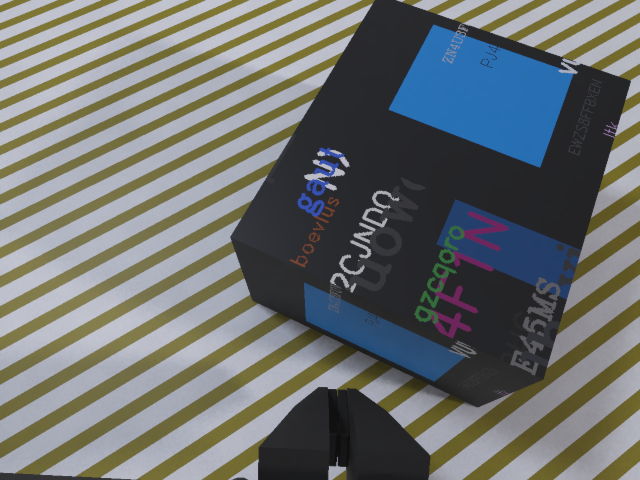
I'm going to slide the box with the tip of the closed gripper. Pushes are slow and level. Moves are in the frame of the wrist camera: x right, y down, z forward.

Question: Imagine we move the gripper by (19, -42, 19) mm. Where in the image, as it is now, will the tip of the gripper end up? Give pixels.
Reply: (398, 245)

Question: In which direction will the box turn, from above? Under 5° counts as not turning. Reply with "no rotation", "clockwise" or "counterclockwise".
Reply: no rotation

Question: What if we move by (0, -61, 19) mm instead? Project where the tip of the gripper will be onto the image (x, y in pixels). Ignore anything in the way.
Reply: (334, 183)
